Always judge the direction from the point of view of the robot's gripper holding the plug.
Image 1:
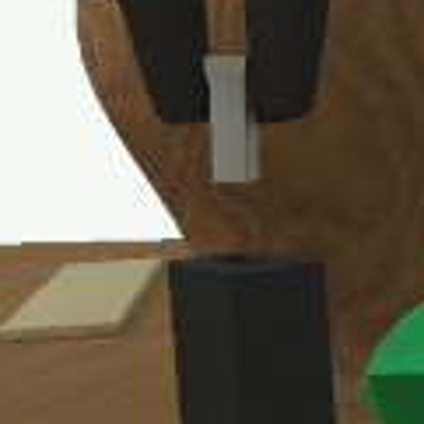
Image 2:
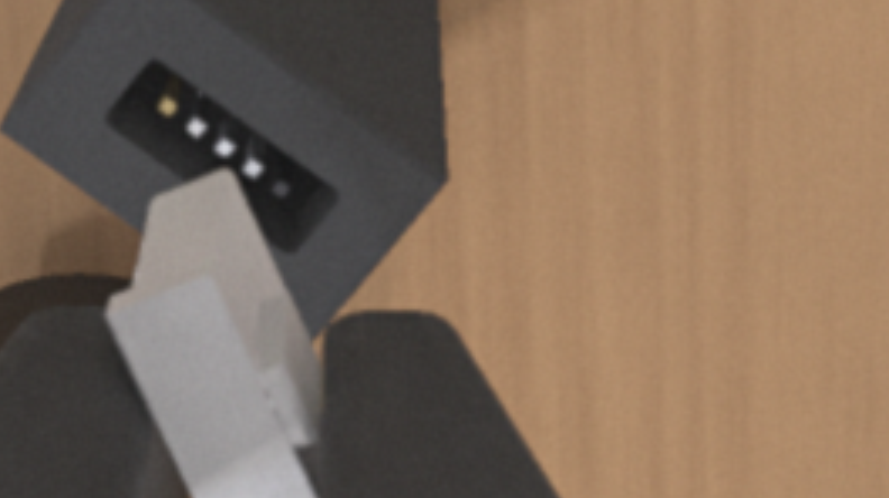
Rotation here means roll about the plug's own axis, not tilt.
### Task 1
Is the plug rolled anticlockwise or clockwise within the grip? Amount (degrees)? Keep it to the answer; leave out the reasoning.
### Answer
Anticlockwise, 23.5°
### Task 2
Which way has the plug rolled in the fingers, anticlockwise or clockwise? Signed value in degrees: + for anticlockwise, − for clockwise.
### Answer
23.5
